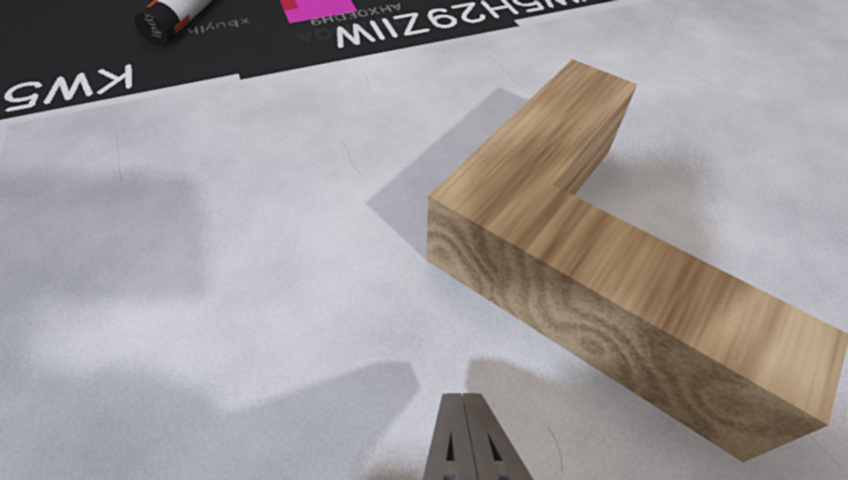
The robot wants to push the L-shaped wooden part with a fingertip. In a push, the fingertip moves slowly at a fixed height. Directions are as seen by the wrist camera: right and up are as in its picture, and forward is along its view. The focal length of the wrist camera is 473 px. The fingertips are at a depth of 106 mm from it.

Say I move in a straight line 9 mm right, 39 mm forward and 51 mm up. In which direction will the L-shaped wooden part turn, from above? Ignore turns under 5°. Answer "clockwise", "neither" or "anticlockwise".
clockwise

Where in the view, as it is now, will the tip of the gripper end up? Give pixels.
(479, 195)

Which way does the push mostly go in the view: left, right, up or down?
up

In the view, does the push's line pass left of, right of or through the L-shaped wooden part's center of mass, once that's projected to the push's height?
Left of it

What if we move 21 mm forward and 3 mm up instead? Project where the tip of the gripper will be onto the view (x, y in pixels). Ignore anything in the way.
(455, 368)

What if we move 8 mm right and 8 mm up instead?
(496, 372)

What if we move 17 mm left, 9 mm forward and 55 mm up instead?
(387, 165)

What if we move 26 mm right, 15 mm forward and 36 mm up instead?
(556, 244)

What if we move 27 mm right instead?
(582, 405)
